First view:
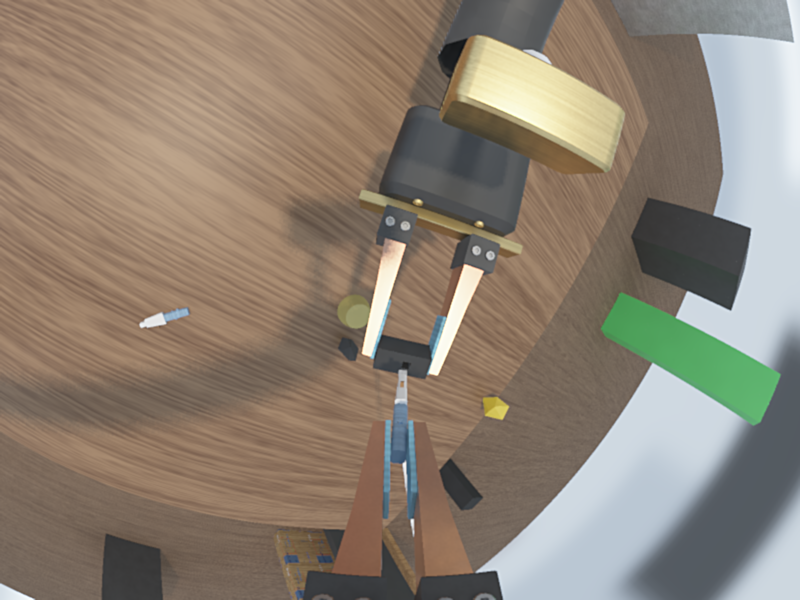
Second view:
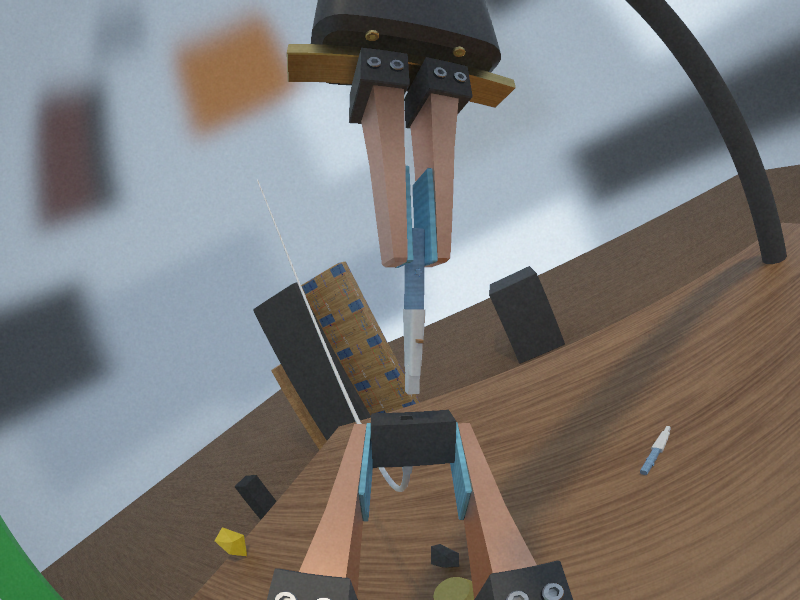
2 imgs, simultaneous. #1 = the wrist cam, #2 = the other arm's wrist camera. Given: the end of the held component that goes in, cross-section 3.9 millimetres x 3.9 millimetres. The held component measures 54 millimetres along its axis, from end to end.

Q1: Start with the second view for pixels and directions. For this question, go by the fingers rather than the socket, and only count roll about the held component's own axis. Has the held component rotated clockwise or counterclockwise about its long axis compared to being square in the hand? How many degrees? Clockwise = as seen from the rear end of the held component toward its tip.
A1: Can't tell exactly from this view: probably between 10° clockwise and 26° counterclockwise. A closer look or another angle would help.
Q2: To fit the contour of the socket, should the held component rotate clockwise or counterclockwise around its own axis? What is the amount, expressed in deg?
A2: Can't tell exactly from this view: somewhere between 30° clockwise and 6° counterclockwise. A closer look or another angle would help.
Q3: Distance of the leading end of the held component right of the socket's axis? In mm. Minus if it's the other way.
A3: 2.1
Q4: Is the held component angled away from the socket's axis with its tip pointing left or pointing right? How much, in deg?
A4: 2° left
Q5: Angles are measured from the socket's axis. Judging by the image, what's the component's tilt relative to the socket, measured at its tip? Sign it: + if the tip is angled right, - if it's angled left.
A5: -2°
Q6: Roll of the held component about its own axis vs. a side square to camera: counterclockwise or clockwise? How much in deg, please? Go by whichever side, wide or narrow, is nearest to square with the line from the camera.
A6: Can't tell exactly from this view: probably between 3° clockwise and 37° counterclockwise. A closer look or another angle would help.
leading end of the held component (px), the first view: [402, 373]
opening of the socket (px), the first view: [406, 365]
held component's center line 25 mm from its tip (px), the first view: [400, 405]
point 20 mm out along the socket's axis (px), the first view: [406, 388]
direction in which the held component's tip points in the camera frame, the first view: [0.04, -0.34, 0.94]
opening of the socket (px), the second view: [406, 417]
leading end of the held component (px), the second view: [412, 392]
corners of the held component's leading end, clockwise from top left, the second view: [404, 391], [415, 390], [419, 393], [408, 394]
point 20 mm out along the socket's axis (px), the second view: [405, 361]
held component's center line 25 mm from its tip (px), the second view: [413, 318]
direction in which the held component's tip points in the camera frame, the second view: [-0.02, 1.00, -0.02]
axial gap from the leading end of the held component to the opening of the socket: 9.2 mm
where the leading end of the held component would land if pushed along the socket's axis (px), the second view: [412, 418]
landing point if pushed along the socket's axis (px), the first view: [402, 363]
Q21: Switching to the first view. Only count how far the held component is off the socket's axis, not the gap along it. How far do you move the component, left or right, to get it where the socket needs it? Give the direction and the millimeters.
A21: 1.7 mm right
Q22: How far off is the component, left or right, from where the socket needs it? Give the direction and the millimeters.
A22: 1.7 mm left
